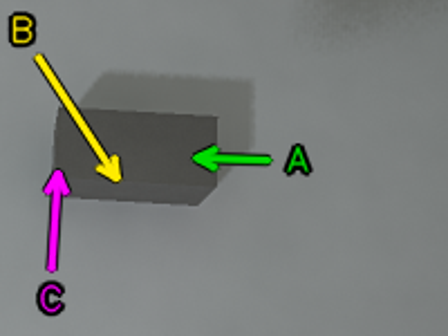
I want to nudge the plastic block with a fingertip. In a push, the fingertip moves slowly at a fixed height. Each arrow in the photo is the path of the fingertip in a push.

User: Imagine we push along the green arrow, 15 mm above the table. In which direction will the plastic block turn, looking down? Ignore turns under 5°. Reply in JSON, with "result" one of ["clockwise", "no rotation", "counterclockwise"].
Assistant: {"result": "no rotation"}
